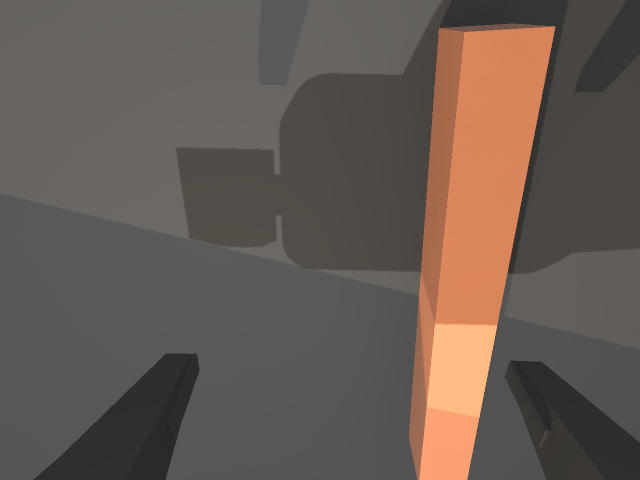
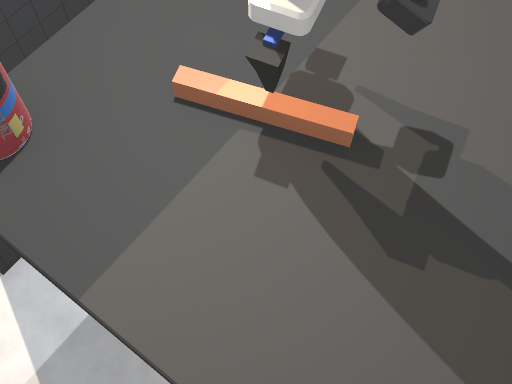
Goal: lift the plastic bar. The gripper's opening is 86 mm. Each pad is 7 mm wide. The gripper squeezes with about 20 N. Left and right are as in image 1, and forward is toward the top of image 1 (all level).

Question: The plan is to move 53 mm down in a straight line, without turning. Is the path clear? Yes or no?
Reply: No
